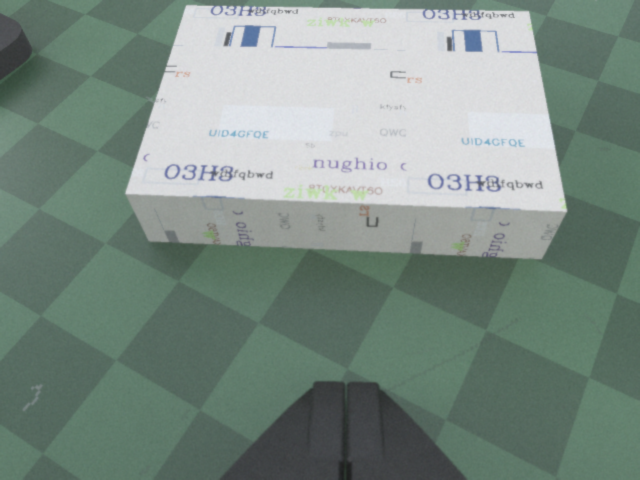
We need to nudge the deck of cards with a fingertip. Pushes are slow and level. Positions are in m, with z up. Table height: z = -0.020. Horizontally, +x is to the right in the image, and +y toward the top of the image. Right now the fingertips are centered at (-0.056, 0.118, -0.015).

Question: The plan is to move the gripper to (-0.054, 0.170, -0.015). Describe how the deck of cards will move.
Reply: It slides along with almost no turn.

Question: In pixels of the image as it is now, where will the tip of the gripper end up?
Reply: (346, 196)

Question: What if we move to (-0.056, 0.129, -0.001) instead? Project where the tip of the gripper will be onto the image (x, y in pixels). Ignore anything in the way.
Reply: (344, 319)
